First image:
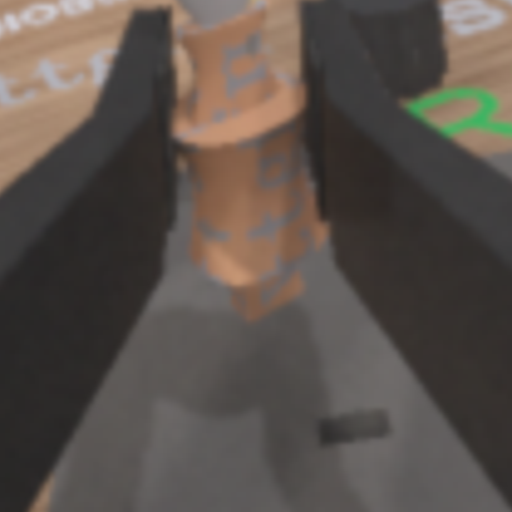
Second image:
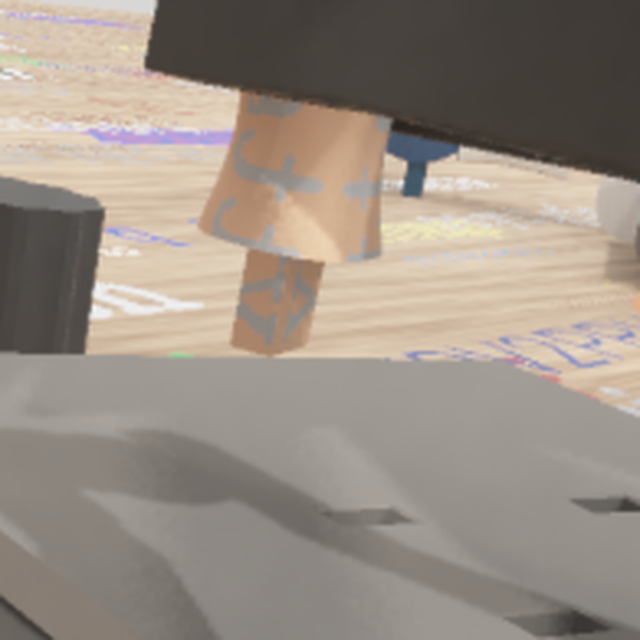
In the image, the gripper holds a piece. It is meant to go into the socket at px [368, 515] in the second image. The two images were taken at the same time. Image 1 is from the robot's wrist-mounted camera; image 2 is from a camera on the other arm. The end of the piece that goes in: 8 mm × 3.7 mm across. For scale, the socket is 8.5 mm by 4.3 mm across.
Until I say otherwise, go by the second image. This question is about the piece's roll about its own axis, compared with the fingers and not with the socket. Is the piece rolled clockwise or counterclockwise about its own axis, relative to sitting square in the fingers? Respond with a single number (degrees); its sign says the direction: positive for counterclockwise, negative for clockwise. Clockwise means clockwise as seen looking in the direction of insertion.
30

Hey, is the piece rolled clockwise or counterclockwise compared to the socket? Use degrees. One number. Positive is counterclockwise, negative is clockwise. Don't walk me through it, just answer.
30

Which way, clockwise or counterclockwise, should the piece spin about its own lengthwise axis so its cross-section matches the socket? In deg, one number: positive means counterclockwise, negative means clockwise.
-30

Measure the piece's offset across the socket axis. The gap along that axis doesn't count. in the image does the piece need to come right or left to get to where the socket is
right

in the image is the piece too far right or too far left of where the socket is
too far left

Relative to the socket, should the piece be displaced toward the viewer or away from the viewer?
Toward the viewer

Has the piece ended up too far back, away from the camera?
Yes

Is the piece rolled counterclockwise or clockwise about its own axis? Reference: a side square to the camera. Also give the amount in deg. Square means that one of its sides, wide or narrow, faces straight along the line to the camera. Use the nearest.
clockwise, 22°

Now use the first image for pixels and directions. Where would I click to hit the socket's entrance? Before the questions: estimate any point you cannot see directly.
(353, 424)

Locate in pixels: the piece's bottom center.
(268, 300)

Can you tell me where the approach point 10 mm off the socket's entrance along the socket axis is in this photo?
(342, 354)

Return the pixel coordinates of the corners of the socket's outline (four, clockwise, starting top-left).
(316, 416), (385, 405), (391, 433), (319, 445)

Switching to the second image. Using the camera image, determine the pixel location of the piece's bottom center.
(268, 346)

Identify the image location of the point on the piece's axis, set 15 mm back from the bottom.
(305, 161)

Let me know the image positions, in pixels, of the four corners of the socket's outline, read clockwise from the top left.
(315, 508), (390, 505), (420, 521), (345, 525)

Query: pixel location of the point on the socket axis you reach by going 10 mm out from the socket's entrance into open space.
(394, 401)

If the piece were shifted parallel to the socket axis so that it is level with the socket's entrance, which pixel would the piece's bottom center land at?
(242, 486)

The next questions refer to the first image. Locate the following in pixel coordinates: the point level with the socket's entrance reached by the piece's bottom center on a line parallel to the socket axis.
(282, 383)
